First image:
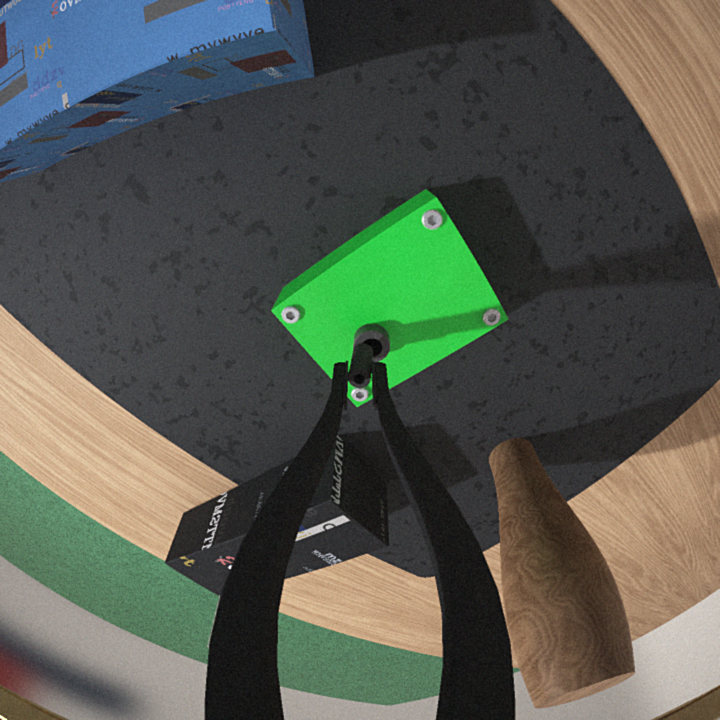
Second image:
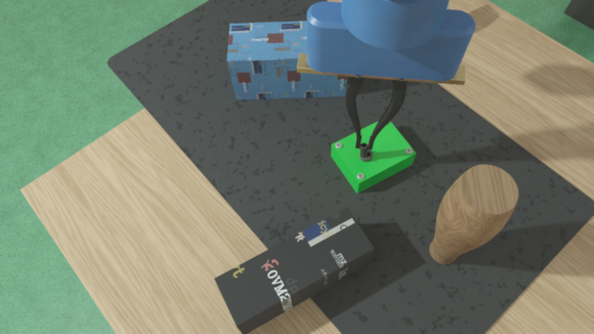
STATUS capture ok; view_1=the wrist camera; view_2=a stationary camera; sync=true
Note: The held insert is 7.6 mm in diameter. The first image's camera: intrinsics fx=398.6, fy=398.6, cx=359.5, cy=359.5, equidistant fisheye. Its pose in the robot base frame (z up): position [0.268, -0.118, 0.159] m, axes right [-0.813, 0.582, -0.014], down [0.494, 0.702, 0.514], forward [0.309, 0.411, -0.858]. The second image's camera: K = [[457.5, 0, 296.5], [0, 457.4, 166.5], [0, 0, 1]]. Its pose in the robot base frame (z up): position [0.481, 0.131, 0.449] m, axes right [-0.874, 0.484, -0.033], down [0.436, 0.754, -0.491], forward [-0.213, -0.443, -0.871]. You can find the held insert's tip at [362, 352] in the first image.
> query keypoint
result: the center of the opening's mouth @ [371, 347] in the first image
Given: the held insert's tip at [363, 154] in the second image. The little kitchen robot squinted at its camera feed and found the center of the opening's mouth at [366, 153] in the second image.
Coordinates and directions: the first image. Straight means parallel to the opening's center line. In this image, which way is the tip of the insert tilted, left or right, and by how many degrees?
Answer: Right, 4 degrees

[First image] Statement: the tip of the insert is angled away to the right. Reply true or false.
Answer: true

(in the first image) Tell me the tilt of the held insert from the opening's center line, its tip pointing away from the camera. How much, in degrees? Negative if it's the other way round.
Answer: 0

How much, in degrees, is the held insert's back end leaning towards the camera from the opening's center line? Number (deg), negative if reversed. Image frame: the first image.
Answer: 0

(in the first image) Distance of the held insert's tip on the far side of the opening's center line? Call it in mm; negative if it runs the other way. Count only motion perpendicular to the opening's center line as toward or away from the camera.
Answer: 2

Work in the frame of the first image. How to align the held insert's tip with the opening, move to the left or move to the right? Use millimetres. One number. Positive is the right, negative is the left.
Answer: 3
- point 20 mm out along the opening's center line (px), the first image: [372, 377]
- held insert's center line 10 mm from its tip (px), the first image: [360, 366]
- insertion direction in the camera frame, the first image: [0.01, -0.51, 0.86]
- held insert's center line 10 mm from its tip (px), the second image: [363, 149]
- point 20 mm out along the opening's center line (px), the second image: [368, 143]
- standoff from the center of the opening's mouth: 0 mm
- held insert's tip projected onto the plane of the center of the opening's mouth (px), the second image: [363, 154]
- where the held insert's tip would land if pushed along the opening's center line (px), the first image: [362, 351]
